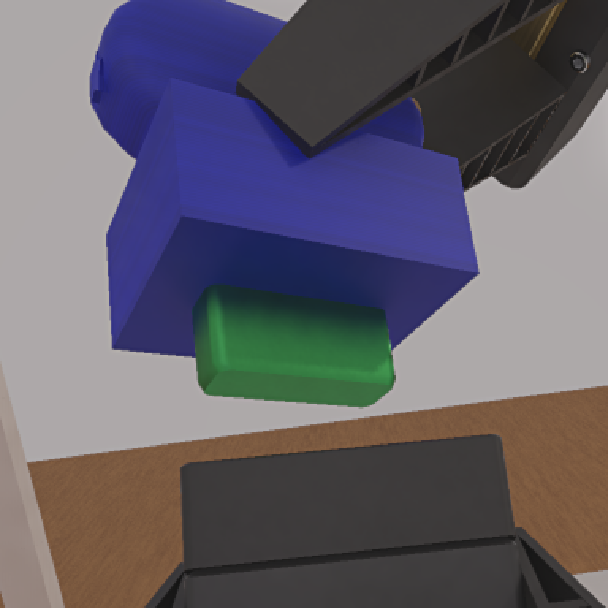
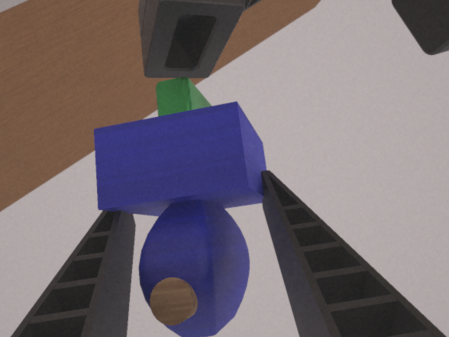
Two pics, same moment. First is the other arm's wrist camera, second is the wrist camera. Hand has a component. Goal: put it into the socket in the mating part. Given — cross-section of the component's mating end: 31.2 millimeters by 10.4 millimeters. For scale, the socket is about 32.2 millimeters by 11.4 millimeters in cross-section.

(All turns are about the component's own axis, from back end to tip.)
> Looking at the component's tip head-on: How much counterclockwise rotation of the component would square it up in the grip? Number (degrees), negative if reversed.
15
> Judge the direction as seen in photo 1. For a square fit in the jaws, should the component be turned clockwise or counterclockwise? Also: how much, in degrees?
Counterclockwise, 15 deg
